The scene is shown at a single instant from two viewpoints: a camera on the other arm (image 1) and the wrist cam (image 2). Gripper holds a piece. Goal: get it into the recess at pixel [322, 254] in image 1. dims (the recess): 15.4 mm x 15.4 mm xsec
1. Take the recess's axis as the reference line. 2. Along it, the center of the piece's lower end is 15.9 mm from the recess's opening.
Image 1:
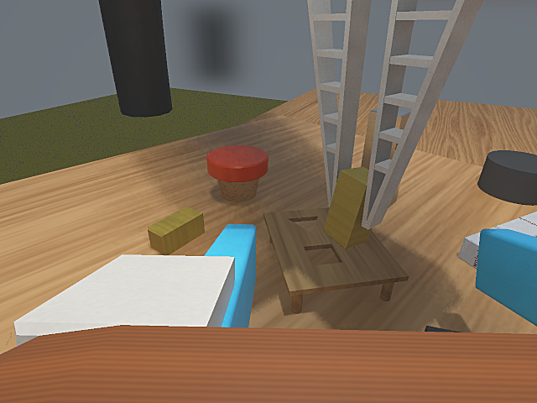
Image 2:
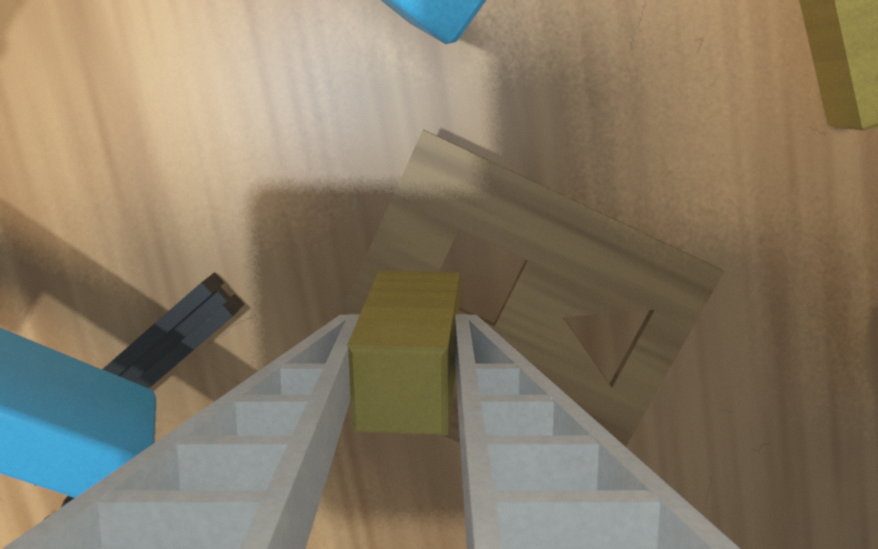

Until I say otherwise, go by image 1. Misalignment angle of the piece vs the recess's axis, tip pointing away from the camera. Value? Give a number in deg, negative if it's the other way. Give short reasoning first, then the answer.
Tip at (344, 237)
30 mm back along its center line: (363, 178)
If it were straight, that would be at (353, 178)
The difference has a component of 1.7 px farther from the camera
At about 0.98 px/mm, that's 1.7 / 0.98 = 1.7 mm
Its tail end leans asin(1.7 / 30) = 3° that way, so its tip points closer to the camera
Answer: -3

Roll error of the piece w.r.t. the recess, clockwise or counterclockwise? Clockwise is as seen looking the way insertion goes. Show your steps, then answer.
Across its tip, its midline runs from (334, 230) to (354, 245)
Matched to the recess, that would run from (339, 230) to (350, 246)
So it's rolled about 25° counterclockwise
Answer: Counterclockwise

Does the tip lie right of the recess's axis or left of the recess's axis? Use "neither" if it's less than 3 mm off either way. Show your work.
Tip at (344, 237), recess at (322, 254)
Gap along the axis ≈ 15.9 mm
Pushed straight in, it lands at (340, 264)
Its miss has a component of 19.4 px right
Scale that way ≈ 2.08 px/mm
Offset = 19.4 / 2.08 = 9.3 mm
Answer: Right

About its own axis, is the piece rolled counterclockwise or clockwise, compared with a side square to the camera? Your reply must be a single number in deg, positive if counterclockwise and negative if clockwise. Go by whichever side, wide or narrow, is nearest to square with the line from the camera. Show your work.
Across its tip, its midline runs from (334, 230) to (354, 245)
Square to the camera, that would run from (331, 233) to (358, 242)
So it's rolled about 34° clockwise
Answer: -34

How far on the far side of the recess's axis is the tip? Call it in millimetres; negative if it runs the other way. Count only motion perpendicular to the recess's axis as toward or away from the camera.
-6.1

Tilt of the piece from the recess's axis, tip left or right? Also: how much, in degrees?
Left, 8 degrees

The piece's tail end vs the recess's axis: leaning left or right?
Right

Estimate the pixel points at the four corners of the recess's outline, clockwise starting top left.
(303, 246), (331, 243), (342, 262), (312, 265)

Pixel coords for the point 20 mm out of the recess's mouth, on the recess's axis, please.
(326, 220)

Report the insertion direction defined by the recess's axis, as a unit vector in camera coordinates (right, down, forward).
[-0.01, 0.88, 0.48]

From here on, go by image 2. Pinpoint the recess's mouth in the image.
(477, 278)

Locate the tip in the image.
(420, 306)

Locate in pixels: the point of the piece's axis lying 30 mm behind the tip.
(399, 387)

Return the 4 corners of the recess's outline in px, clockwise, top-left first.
(458, 229), (527, 260), (494, 326), (427, 296)

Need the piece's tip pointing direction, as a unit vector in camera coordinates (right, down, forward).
[0.08, -0.36, 0.93]

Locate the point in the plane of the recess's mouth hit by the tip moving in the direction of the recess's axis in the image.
(422, 285)

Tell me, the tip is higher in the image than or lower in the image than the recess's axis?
Lower

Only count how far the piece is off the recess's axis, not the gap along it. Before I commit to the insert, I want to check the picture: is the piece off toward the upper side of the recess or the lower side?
It's off toward the lower side in the picture.

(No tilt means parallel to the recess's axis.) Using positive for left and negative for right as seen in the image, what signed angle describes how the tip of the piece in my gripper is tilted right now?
-4°

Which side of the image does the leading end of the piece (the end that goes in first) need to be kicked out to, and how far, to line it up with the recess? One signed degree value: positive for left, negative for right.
4°

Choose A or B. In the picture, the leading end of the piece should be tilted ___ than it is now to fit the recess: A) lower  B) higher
A

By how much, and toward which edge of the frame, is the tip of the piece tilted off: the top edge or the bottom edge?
8° toward the top edge
